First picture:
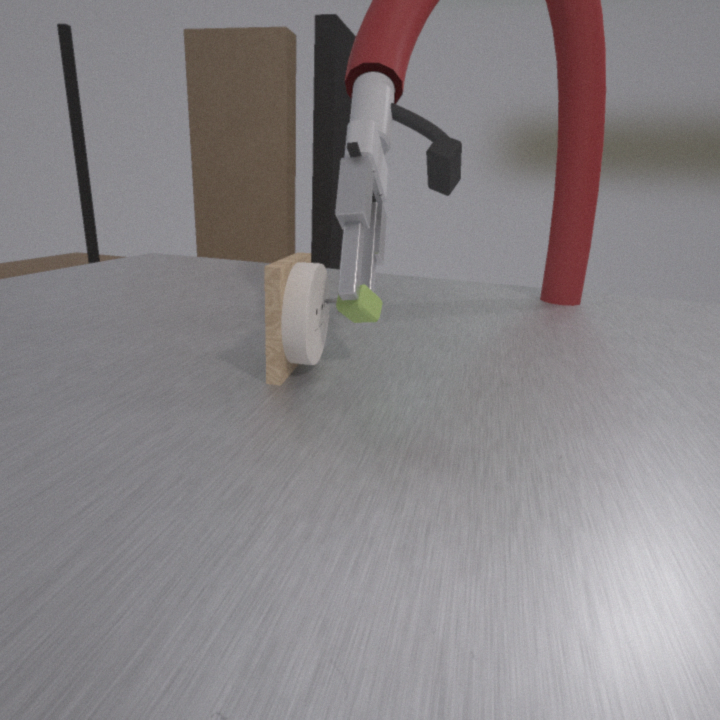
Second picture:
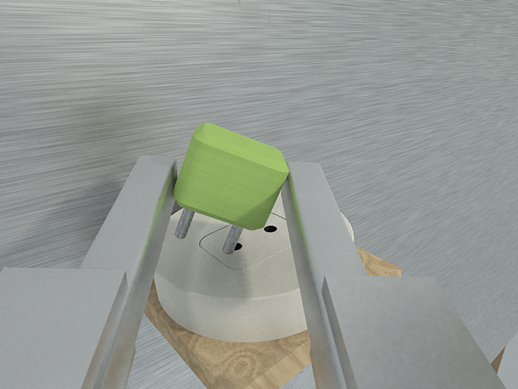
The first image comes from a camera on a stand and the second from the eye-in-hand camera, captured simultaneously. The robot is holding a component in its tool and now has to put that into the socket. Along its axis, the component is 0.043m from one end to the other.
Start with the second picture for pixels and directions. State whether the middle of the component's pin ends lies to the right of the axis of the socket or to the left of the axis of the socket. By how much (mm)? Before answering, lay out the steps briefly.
Tip at (203,244), socket at (253,237)
Gap along the axis ≈ 6.4 mm
Pushed straight in, it lands at (205,258)
Its miss has a component of 49.6 px to the left
Scale that way ≈ 2.5 px/mm
Offset = 49.6 / 2.5 = 19.8 mm
Answer: left, 19.8 mm
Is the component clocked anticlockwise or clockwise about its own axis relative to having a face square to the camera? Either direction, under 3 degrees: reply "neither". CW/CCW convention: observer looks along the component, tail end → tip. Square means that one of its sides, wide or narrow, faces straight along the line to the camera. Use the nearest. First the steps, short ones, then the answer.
Across its tip, its midline runs from (174,234) to (232,253)
Square to the camera, that would run from (174,233) to (232,255)
So it's rolled about 6° anticlockwise
Answer: anticlockwise
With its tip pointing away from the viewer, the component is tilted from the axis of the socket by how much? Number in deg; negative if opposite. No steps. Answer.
-2
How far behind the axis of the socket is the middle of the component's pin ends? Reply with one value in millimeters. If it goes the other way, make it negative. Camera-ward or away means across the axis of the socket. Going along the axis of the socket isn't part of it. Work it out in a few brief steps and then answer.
The second picture: tip at (203,244), socket at (253,237)
The first picture: tip at (332,305), socket at (319,309)
Let g be the gap along the axis, d the offset away from the second picture's camera, and s the offset to the right in the second picture
s ≈ -19.9 mm
In the second picture it looks -0.9 mm out along the axis: 0.85 g + 0.53 d + 0.04 s = -0.9
In the first picture it looks -3.8 mm across the axis (down is positive): 0.95 d - 0.32 s = -3.8
Solving: g = 6.6 mm, d = -10.7 mm
Answer: -10.7
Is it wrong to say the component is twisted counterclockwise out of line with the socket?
Yes
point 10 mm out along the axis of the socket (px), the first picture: (330,310)
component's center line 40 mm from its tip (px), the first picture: (370,303)
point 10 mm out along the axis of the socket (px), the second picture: (251,216)
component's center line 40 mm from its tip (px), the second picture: (241,148)
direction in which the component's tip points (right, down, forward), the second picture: [-0.37, 0.87, 0.32]
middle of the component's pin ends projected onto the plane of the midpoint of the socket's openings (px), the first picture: (325,305)
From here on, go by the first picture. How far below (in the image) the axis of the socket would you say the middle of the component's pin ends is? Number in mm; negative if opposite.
-3.7
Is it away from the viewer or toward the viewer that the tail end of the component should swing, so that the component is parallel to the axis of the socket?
away
